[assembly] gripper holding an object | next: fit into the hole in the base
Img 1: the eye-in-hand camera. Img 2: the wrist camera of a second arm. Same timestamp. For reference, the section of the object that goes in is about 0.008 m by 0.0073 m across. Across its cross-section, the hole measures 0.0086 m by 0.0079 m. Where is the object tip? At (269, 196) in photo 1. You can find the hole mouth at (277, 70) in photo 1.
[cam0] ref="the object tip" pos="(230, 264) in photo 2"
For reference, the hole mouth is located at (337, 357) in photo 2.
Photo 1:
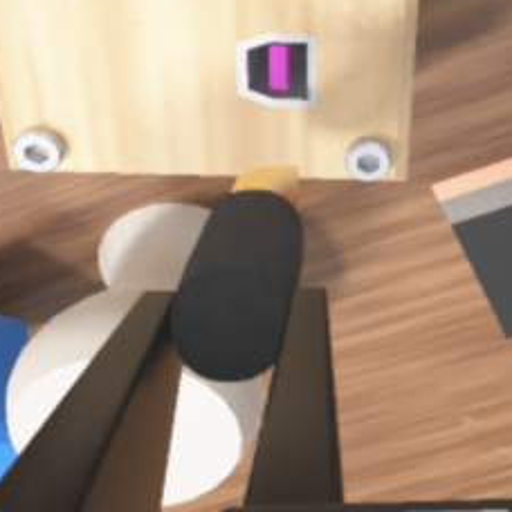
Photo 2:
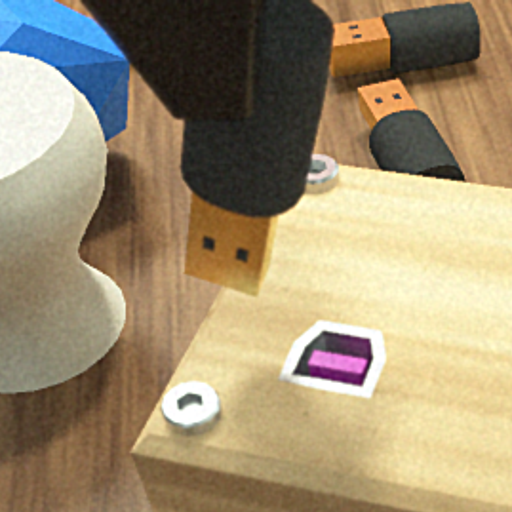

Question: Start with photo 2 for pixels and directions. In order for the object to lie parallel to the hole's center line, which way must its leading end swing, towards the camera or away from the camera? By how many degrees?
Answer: towards, 7°
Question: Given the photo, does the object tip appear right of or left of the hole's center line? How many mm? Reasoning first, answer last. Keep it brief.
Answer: Leading end at (230, 264), hole at (337, 357)
Gap along the axis ≈ 11.9 mm
Pushed straight in, it lands at (246, 342)
Its miss has a component of 87.0 px left
Scale that way ≈ 8.66 px/mm
Offset = 87.0 / 8.66 = 10.0 mm
Answer: left, 10.0 mm
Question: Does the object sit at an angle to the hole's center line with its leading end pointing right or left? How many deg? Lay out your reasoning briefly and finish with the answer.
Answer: Leading end at (230, 264)
20 mm back along its center line: (253, 113)
If it were straight, that would be at (197, 98)
The difference has a component of 53.4 px right
At about 10.88 px/mm, that's 53.4 / 10.88 = 4.9 mm
Its rear end leans asin(4.9 / 20) = 14° that way, so its leading end points left
Answer: left, 14°
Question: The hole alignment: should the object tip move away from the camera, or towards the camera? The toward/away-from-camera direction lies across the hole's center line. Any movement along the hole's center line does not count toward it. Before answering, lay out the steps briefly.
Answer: Photo 2: leading end at (230, 264), hole at (337, 357)
Photo 1: leading end at (269, 196), hole at (277, 70)
Let g be the gap along the axis, d the offset away from photo 2's camera, and s the offset to the right in photo 2
s ≈ -10.0 mm
In photo 2 it looks 11.1 mm out along the axis: 0.7 g + 0.71 d + 0.04 s = 11.1
In photo 1 it looks 2.7 mm across the axis (right is positive): -0.79 d - 0.62 s = 2.7
Solving: g = 11.9 mm, d = 4.4 mm
Answer: towards
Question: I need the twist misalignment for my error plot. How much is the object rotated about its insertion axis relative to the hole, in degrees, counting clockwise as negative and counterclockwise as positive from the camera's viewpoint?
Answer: 3°
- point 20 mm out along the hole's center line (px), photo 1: (254, 162)
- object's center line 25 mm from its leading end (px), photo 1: (237, 298)
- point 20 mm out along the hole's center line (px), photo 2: (321, 216)
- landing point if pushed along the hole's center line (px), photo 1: (281, 141)
